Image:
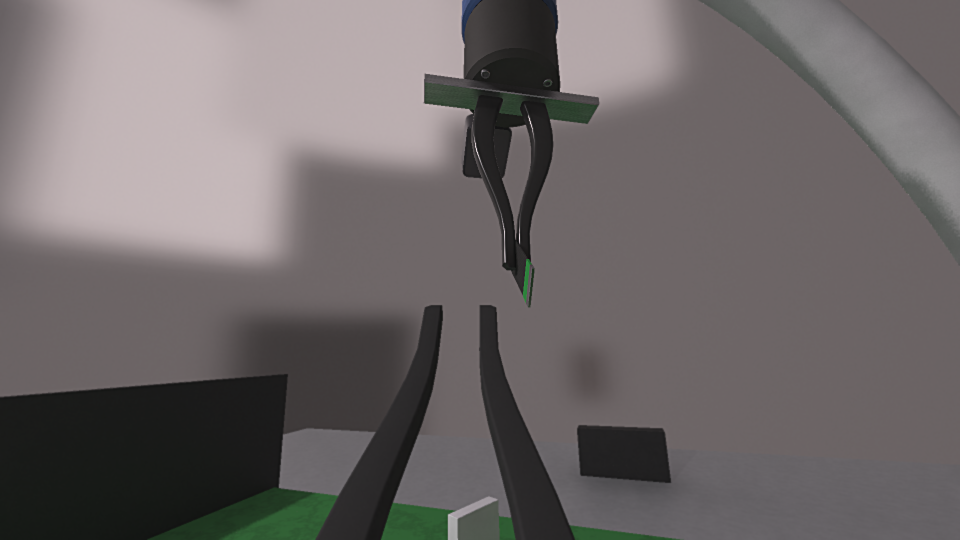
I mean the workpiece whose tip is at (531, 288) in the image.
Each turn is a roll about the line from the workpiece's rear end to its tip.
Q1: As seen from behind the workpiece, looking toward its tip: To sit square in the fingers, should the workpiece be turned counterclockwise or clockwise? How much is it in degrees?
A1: counterclockwise, 4°
